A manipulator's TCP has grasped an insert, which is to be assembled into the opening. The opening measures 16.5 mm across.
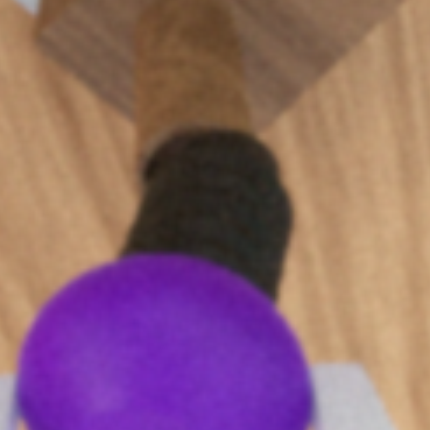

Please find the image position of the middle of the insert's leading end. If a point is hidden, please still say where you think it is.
(230, 172)

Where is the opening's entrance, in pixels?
(197, 177)

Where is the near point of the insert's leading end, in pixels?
(226, 128)

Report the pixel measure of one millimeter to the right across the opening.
6.3

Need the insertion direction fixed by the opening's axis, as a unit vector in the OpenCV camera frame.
[-0.07, -0.59, 0.80]

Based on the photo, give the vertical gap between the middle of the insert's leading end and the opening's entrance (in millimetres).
4 mm

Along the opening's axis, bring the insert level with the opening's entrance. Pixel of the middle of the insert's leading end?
(228, 159)

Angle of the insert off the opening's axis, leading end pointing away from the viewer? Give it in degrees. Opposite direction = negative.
1.0

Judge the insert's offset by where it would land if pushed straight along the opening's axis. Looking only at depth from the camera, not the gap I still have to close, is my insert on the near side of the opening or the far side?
It's on the near side.

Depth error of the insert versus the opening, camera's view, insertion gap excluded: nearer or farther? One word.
nearer

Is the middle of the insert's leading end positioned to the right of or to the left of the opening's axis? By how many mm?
Right, 5 mm

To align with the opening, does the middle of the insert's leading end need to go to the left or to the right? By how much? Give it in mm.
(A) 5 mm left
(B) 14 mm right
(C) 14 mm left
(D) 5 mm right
A

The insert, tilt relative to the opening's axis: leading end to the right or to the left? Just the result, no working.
Right

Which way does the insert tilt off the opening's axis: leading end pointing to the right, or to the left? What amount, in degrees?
Right, 12.5°
